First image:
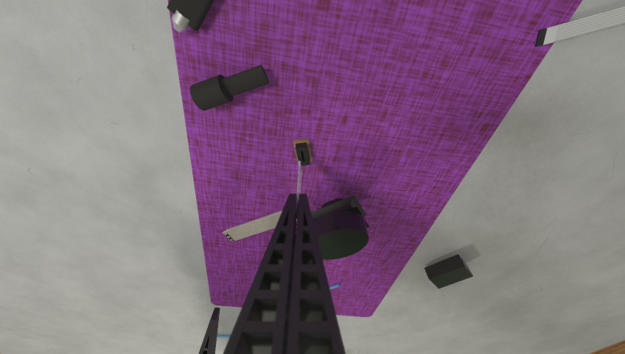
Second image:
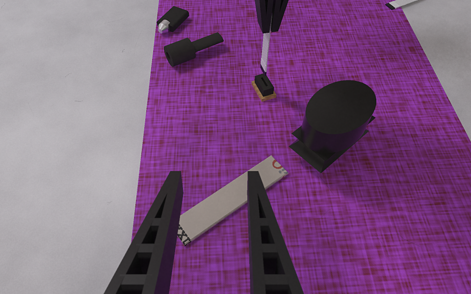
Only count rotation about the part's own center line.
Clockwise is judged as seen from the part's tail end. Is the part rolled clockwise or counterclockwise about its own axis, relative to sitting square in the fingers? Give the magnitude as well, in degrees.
5.8 degrees counterclockwise
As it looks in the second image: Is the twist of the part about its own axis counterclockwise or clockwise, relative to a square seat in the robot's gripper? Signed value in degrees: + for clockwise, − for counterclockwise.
-5.8
